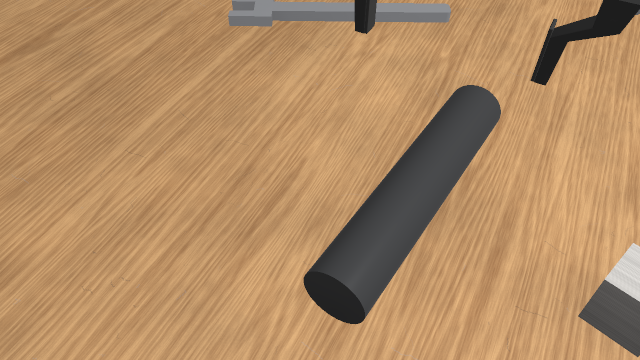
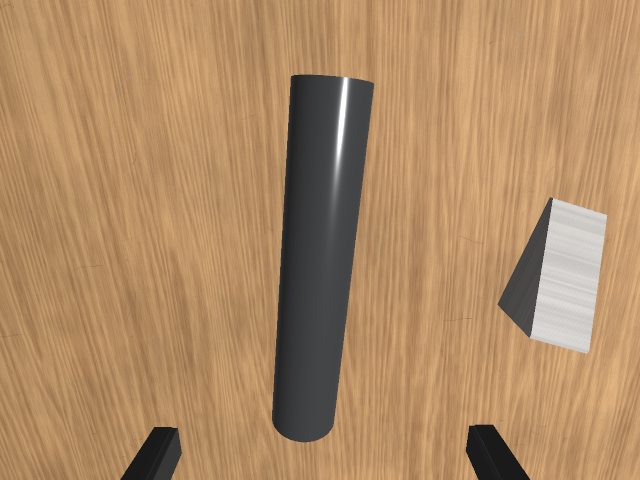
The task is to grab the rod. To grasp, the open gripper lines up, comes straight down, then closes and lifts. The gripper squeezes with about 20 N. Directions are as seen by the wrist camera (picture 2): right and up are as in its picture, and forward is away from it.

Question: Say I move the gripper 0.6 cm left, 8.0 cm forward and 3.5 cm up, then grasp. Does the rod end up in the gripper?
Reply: No

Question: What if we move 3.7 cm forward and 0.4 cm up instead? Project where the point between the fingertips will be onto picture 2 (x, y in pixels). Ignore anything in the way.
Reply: [322, 378]

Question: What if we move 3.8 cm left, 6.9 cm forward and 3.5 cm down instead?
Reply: [241, 434]

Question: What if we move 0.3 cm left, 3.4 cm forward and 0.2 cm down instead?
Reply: [314, 396]
